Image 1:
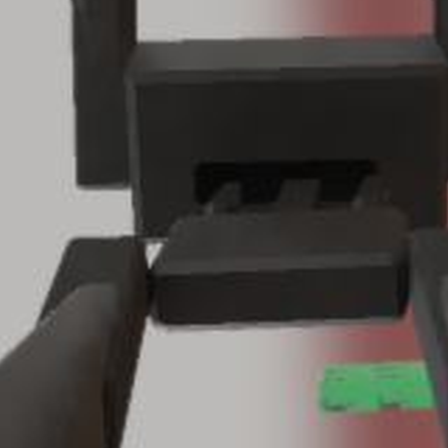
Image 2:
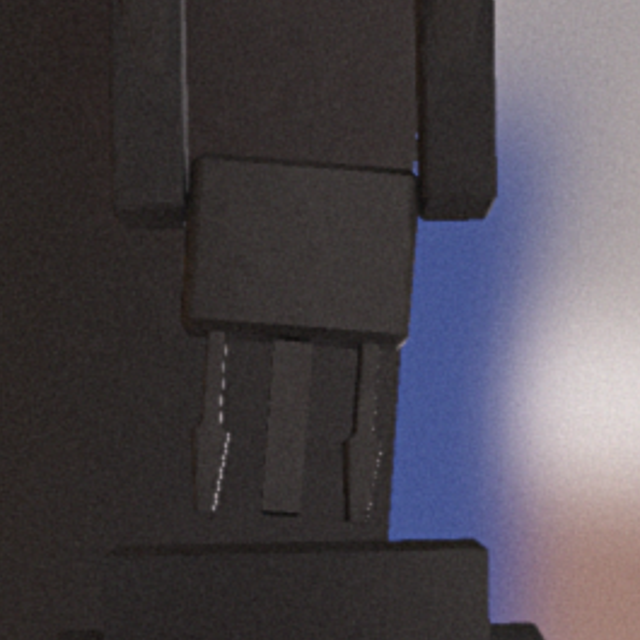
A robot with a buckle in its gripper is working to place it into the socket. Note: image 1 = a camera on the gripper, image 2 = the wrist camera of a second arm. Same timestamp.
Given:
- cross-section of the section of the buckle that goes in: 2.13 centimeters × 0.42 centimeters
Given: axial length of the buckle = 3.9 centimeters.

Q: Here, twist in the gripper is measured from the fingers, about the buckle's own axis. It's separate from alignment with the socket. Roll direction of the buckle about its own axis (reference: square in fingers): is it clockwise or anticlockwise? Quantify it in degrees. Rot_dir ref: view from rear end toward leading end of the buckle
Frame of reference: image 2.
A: anticlockwise, 3°
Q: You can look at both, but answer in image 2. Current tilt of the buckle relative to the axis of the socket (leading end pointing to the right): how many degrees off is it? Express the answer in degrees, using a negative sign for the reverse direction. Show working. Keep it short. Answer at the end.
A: Leading end at (279, 516)
30 mm back along its center line: (300, 247)
If it were straight, that would be at (274, 249)
The difference has a component of 25.2 px to the right
At about 8.97 px/mm, that's 25.2 / 8.97 = 2.8 mm
Its rear end leans asin(2.8 / 30) = 5° that way, so its leading end points to the left
=> -5
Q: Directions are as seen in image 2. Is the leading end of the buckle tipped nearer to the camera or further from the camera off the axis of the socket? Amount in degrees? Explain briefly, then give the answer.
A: Leading end at (279, 516)
30 mm back along its center line: (300, 247)
If it were straight, that would be at (274, 249)
The difference has a component of 2.7 px nearer to the camera
At about 2.57 px/mm, that's 2.7 / 2.57 = 1.1 mm
Its rear end leans asin(1.1 / 30) = 2° that way, so its leading end points further from the camera
=> further, 2°
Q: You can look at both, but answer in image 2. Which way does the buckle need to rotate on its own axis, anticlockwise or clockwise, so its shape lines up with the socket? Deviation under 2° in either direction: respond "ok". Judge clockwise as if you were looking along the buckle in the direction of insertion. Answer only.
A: clockwise
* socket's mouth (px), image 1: (285, 182)
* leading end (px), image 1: (303, 196)
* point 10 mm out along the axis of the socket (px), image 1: (287, 205)
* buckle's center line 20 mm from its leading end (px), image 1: (290, 242)
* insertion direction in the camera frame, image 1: [-0.01, -0.33, 0.94]
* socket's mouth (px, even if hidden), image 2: (298, 548)
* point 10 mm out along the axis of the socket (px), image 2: (297, 459)
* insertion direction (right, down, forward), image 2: [0.02, 1.00, 0.02]
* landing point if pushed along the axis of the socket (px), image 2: (280, 549)
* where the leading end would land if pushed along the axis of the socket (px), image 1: (302, 187)
